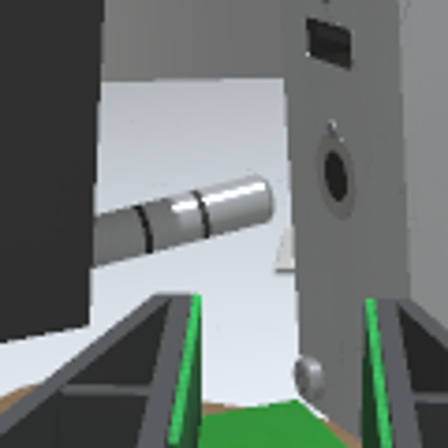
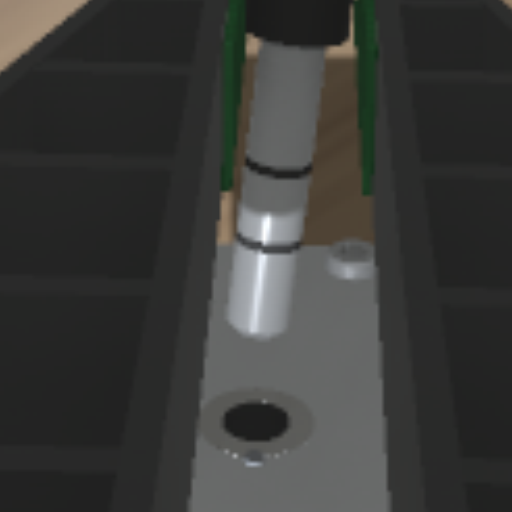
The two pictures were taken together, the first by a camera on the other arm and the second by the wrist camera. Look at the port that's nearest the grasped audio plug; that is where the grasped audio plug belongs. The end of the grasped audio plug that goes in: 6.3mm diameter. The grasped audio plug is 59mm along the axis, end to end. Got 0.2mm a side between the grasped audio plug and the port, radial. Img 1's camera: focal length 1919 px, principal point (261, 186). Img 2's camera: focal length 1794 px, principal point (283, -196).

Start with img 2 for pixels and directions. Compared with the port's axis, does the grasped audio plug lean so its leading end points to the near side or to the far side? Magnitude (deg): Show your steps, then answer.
If it were straight, the grasped audio plug would be seen about 59° from end-on
It's seen about 65° from end-on
Its tail end leans 65 - 59 = 6° to the far side, so its leading end points to the near side
=> Near side, 6°
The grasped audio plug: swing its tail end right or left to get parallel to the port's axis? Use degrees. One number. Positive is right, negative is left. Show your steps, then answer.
Leading end at (257, 328)
30 mm back along its center line: (294, 31)
If it were straight, that would be at (263, 40)
The difference has a component of 31.8 px right
At about 10.65 px/mm, that's 31.8 / 10.65 = 3.0 mm
Its tail end leans asin(3.0 / 30) = 6° that way, so its leading end points left
=> -6
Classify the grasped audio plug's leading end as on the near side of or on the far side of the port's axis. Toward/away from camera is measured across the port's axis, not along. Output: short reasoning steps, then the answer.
Img 2: leading end at (257, 328), port at (256, 421)
Img 1: leading end at (269, 196), port at (335, 176)
Let g be the gap along the axis, d the offset away from img 2's camera, and s the offset to the right in img 2
s ≈ 0.0 mm
In img 2 it looks 8.6 mm out along the axis: 0.83 g + 0.56 d = 8.6
In img 1 it looks 1.1 mm across the axis (down is positive): 0.97 d - 0.25 s = 1.1
Solving: g = 9.6 mm, d = 1.1 mm
=> Far side
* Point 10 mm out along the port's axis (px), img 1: (265, 188)
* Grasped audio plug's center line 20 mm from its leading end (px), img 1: (118, 235)
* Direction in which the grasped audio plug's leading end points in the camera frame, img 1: [0.93, -0.24, 0.26]
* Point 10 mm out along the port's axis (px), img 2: (257, 330)
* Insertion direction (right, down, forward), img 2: [-0.02, 0.97, 0.26]
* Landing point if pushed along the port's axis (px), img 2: (256, 415)
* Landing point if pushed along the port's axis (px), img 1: (336, 184)
